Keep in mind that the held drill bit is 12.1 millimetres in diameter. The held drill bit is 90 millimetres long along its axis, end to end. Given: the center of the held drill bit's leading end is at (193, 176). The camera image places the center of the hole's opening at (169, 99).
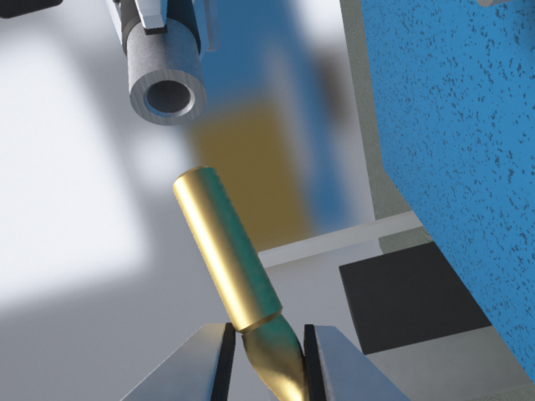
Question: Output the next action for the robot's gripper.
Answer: Tilt the held drill bit's rear end 15.3 deg left and 11.6 deg to the near side, pivoting on its leading end. Move the held drill bit 4 mm left. Then guide it straight in.

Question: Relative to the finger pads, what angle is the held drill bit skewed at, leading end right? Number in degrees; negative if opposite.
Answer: -27.4

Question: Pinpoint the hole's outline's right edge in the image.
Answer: (191, 98)

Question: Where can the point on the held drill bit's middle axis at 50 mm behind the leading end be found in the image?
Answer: (280, 364)

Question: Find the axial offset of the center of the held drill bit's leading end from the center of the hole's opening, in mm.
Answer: 28 mm

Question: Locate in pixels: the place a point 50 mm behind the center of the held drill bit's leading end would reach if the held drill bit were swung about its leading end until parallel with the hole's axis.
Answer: (224, 388)
